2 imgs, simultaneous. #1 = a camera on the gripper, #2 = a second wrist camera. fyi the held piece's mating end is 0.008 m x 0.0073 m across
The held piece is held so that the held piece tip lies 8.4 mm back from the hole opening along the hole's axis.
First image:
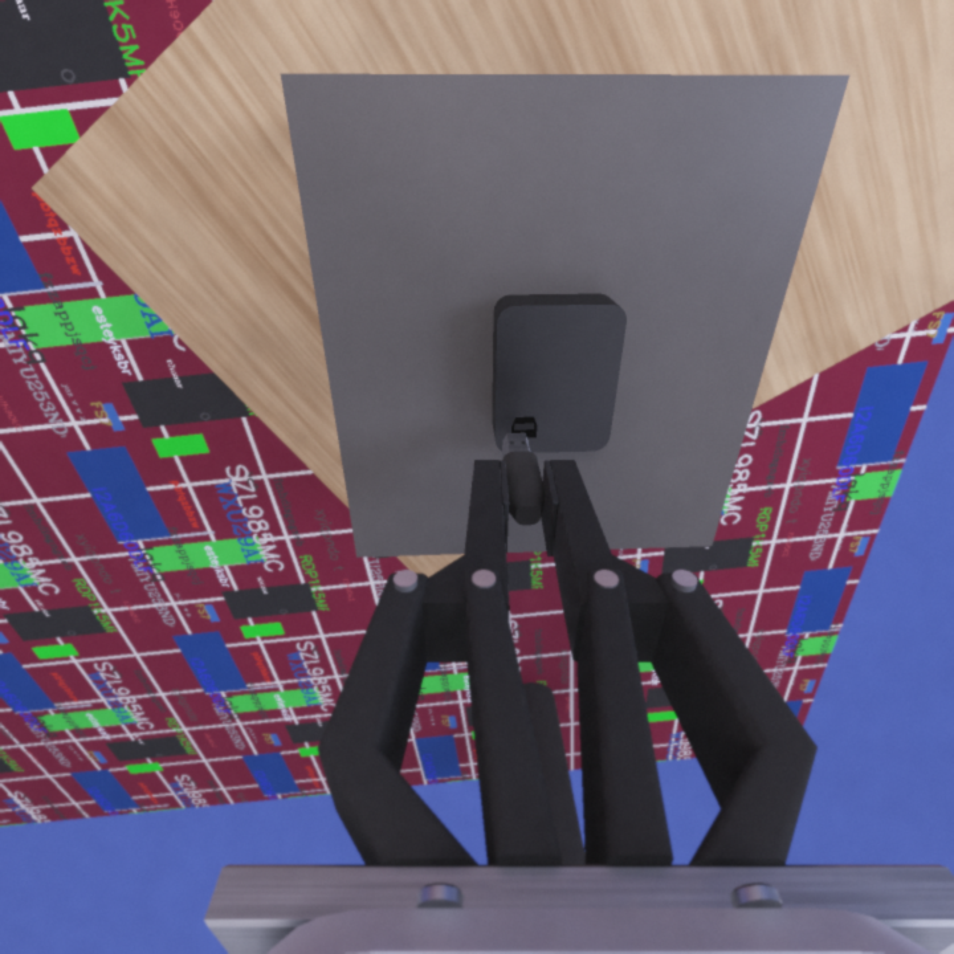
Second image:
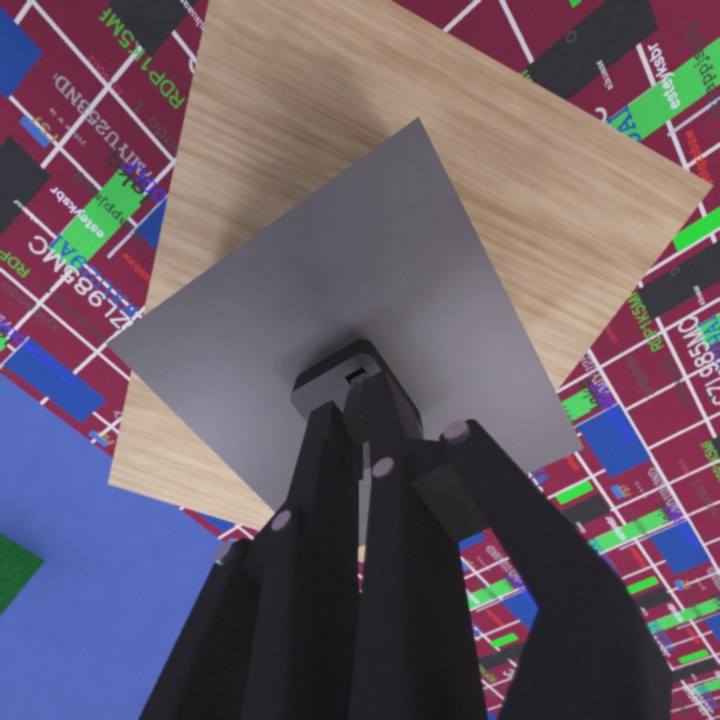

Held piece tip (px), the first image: (515, 442)
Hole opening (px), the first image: (524, 427)
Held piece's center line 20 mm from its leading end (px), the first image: (522, 481)
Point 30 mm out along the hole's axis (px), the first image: (537, 475)
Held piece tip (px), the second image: (366, 383)
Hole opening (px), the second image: (358, 379)
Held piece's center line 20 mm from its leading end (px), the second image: (362, 409)
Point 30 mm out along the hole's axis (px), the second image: (357, 424)
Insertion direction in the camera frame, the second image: [0.01, -0.44, 0.90]
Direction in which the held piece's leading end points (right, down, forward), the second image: [0.06, -0.35, 0.93]
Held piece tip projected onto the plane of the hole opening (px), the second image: (366, 372)
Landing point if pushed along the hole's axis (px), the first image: (512, 430)
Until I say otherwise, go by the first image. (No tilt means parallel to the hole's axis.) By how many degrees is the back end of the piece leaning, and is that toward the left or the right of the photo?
2°, toward the left.
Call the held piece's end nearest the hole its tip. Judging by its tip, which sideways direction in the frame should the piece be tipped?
Left
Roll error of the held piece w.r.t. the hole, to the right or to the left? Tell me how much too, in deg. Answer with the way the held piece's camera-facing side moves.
0°
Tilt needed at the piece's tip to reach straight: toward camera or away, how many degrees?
Away, 6°
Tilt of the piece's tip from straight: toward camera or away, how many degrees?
Toward, 6°
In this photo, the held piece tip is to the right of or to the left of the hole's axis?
Left
